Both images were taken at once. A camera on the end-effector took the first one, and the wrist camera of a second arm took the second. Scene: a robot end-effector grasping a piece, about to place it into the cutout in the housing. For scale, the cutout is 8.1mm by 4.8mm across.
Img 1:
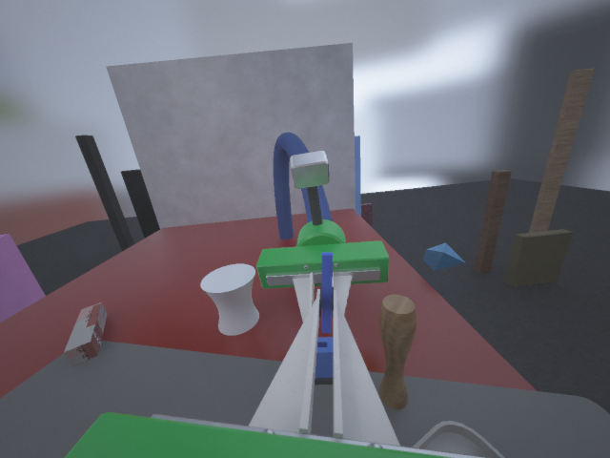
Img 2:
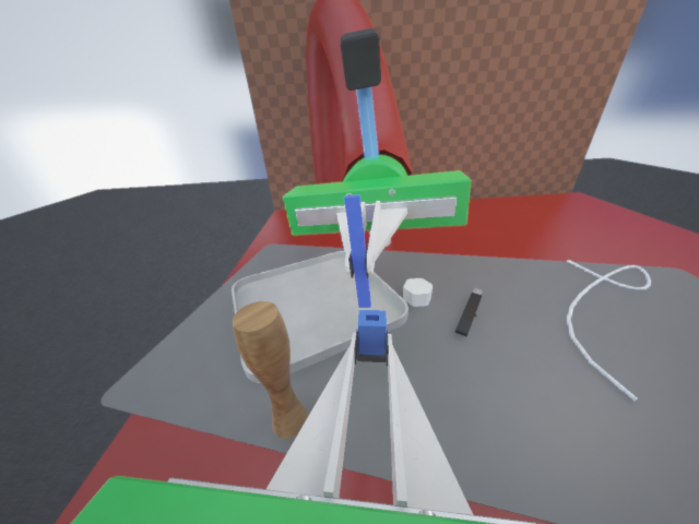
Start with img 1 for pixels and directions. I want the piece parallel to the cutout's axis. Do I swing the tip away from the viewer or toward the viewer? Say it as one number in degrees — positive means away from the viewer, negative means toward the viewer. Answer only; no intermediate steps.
-2
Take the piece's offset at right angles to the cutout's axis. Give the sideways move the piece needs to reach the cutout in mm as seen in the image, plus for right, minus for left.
-4.5 mm
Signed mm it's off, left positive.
-4.5 mm
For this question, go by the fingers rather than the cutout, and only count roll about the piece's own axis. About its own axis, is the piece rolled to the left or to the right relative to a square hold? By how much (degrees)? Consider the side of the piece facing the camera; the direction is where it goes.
Unclear from this view: probably between 19° left and 12° right. A closer look or another angle would help.
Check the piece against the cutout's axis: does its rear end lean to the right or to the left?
right
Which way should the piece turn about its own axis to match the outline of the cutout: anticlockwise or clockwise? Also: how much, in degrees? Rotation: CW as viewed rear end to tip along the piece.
Hard to tell from this view: somewhere between 20° clockwise and 11° anticlockwise. A closer look or another angle would help.
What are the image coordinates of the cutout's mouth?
[321, 344]
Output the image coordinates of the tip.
[326, 330]
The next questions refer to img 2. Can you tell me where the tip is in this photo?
[365, 305]
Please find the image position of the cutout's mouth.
[372, 317]
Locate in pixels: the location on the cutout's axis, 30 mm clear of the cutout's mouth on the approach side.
[372, 277]
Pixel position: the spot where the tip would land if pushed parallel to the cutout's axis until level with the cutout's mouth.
[365, 319]
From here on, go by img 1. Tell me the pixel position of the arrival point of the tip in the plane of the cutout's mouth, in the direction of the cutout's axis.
[327, 342]
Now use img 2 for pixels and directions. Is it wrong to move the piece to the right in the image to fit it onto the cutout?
No
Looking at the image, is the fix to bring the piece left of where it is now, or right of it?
The fix is to bring it right.
